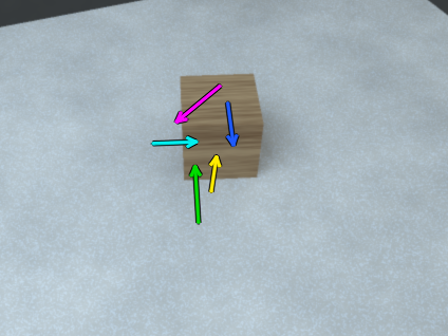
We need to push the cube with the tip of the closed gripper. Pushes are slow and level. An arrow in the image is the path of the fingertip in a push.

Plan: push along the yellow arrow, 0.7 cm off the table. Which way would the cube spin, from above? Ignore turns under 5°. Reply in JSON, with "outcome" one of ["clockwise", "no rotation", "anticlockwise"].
{"outcome": "no rotation"}
